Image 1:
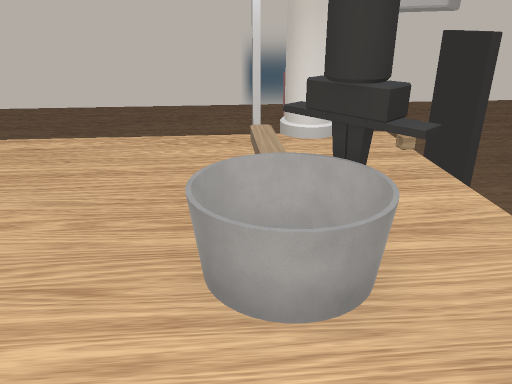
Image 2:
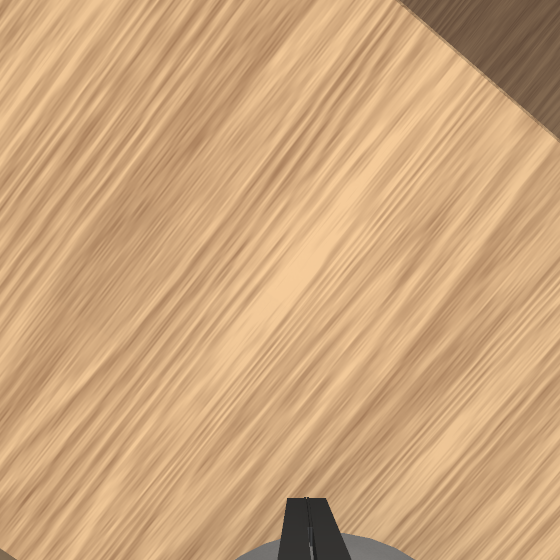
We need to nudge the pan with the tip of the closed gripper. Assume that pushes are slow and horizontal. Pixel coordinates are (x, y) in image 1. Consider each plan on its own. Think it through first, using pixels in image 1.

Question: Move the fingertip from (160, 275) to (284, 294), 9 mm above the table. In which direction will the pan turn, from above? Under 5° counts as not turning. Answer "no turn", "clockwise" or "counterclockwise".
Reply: Center of mass: (287, 230)
Looking along the push, its line passes 52 mm right of the center of mass.
Pushing on the right turns it counterclockwise.
Answer: counterclockwise

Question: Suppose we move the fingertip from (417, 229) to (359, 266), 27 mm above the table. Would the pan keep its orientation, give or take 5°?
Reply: Center of mass: (287, 230)
Looking along the push, its line passes 63 mm left of the center of mass.
Pushing on the left turns it clockwise.
Answer: No.

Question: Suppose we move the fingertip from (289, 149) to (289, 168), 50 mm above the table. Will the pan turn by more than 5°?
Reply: Center of mass: (287, 230)
Looking along the push, its line passes 1 mm left of the center of mass.
That leaves almost no lever to turn it.
Answer: No

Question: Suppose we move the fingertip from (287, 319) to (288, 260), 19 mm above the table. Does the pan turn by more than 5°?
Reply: Center of mass: (287, 230)
Looking along the push, its line passes 1 mm right of the center of mass.
That leaves almost no lever to turn it.
Answer: No.

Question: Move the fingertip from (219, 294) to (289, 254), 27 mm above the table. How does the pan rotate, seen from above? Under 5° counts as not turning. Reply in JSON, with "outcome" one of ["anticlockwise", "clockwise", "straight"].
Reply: Center of mass: (287, 230)
Looking along the push, its line passes 24 mm right of the center of mass.
Pushing on the right turns it counterclockwise.
Answer: {"outcome": "anticlockwise"}

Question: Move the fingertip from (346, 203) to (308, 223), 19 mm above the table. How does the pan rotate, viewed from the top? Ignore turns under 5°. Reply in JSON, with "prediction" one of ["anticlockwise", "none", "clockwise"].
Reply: Center of mass: (287, 230)
Looking along the push, its line passes 2 mm right of the center of mass.
That leaves almost no lever to turn it.
Answer: {"prediction": "none"}

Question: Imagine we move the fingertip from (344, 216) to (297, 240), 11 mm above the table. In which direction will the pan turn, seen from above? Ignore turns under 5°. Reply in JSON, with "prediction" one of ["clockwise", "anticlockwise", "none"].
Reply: Center of mass: (287, 230)
Looking along the push, its line passes 2 mm right of the center of mass.
That leaves almost no lever to turn it.
Answer: {"prediction": "none"}

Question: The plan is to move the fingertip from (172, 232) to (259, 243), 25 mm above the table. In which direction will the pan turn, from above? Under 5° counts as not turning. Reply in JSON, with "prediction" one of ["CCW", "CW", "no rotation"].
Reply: Center of mass: (287, 230)
Looking along the push, its line passes 22 mm right of the center of mass.
Pushing on the right turns it counterclockwise.
Answer: {"prediction": "CCW"}
